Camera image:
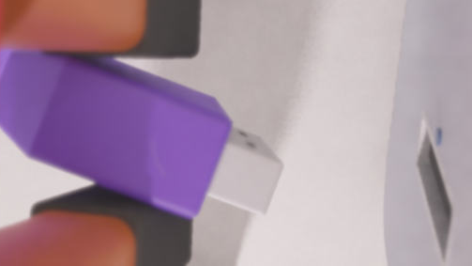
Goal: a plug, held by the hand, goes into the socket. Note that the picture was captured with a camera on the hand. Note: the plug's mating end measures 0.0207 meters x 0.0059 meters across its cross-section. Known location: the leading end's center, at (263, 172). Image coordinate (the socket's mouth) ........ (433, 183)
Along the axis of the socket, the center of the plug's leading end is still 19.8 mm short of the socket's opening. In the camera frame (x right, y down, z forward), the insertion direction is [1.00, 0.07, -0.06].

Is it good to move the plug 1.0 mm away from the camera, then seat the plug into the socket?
Not yet. Swing the plug's back end 16° down in the image and 11° away from the camera, pivoting on its leading end. Turn it 22° clockwise, as seen from its back end. Then make that move, and guide it straight in.

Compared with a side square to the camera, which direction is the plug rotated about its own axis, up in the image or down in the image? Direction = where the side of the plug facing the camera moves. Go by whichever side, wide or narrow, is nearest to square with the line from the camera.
Down

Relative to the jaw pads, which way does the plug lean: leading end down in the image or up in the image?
Down

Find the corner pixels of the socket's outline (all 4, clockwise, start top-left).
(423, 116), (453, 210), (444, 265), (416, 162)

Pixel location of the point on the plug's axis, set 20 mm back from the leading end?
(102, 111)

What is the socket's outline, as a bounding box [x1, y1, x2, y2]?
[416, 116, 453, 265]

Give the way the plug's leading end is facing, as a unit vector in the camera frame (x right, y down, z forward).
[0.93, 0.36, 0.07]

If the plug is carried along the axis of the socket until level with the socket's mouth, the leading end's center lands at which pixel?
(434, 186)
